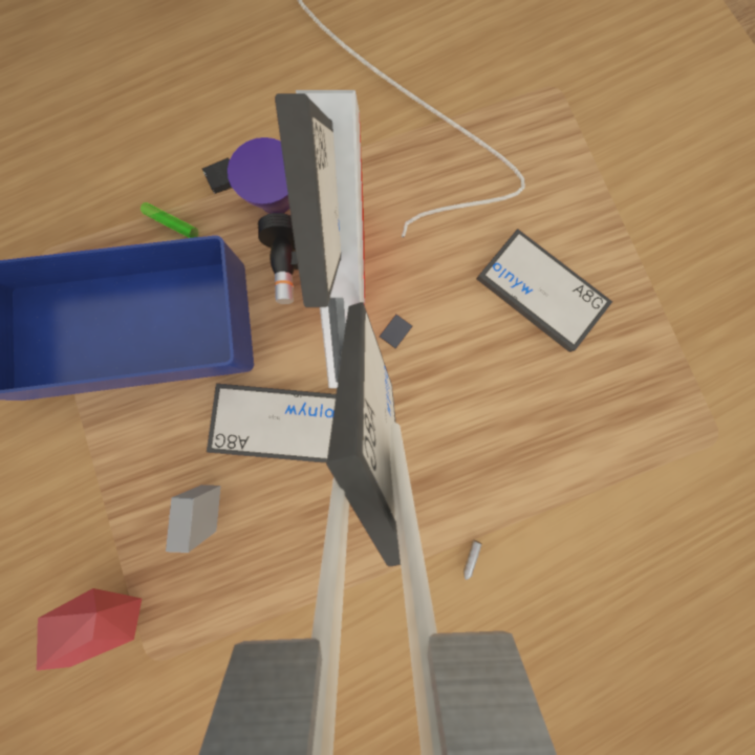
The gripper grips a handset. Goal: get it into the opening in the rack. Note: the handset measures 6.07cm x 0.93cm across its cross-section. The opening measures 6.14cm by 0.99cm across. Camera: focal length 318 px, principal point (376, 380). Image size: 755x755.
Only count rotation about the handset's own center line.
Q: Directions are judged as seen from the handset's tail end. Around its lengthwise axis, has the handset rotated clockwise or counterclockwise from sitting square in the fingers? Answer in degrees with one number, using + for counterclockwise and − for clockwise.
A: 17
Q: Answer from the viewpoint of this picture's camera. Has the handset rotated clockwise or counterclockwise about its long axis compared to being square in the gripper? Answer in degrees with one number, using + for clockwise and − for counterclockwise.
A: -17
